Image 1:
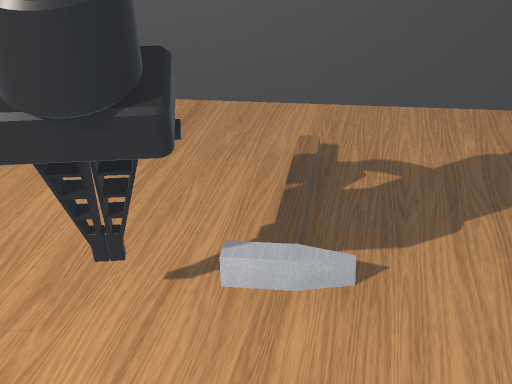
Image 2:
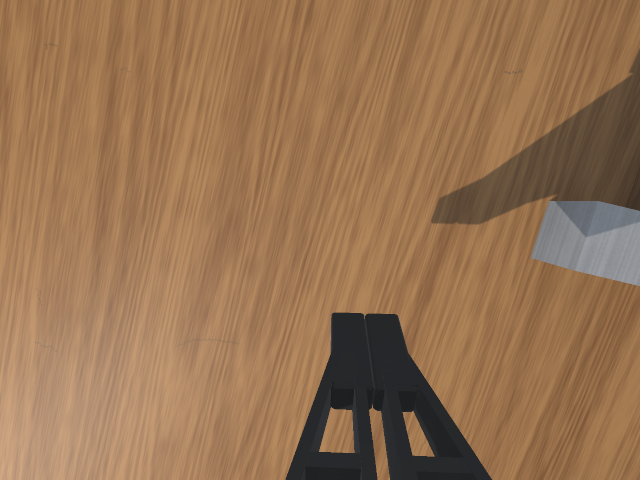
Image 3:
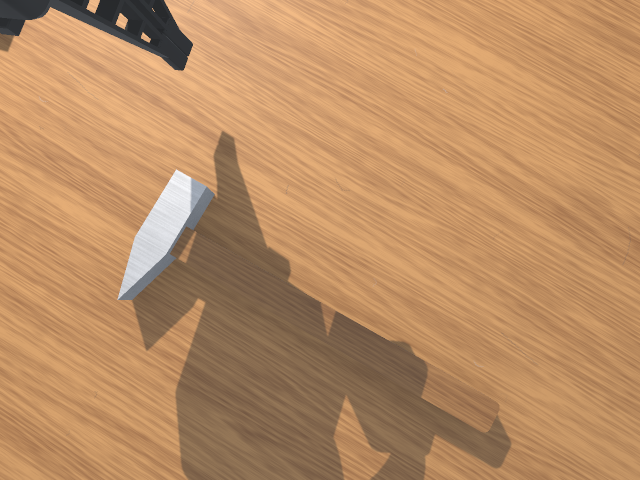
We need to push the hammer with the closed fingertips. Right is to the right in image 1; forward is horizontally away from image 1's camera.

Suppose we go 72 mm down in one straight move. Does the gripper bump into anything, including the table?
Yes.
